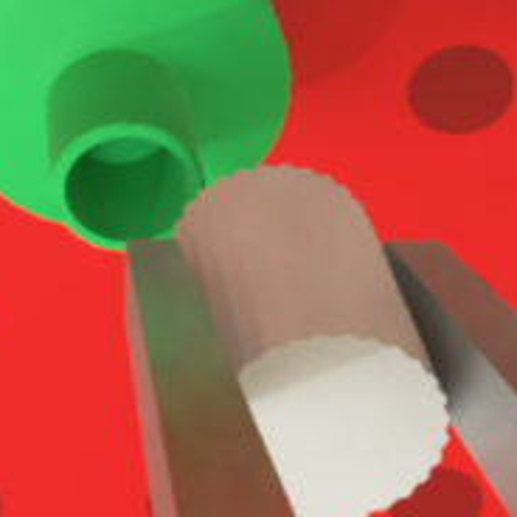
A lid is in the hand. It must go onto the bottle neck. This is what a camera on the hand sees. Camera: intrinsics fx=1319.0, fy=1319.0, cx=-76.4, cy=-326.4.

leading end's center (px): [270, 249]
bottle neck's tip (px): [127, 190]
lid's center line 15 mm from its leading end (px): [301, 345]
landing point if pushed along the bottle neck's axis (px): [256, 197]
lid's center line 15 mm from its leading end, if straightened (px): [297, 346]
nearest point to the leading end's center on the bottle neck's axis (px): [134, 241]
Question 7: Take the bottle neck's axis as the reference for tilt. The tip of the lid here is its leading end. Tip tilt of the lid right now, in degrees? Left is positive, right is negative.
+2°
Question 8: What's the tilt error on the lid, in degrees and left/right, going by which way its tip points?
2° left
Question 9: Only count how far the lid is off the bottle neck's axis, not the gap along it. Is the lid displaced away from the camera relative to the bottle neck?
Yes
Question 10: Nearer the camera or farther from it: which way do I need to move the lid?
Nearer the camera.
